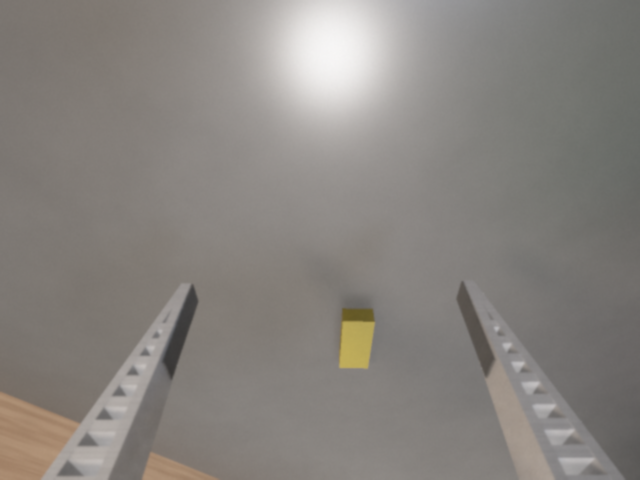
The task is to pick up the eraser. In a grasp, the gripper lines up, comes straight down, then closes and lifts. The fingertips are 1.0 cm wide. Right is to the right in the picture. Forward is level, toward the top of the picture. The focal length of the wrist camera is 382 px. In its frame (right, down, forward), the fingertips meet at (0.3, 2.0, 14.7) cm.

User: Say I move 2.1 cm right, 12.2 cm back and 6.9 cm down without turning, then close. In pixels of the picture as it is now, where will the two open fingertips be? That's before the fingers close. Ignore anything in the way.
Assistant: (284, 341) and (423, 340)

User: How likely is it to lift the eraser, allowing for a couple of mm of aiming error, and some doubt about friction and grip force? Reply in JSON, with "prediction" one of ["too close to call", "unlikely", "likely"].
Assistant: {"prediction": "likely"}

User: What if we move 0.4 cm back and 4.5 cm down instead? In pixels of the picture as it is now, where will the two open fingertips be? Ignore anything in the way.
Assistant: (221, 231) and (430, 228)

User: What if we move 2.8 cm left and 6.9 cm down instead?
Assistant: (177, 197) and (368, 194)

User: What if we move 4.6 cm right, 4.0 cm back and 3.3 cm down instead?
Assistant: (315, 299) and (511, 297)

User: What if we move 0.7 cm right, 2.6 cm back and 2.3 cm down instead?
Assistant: (234, 296) and (447, 293)
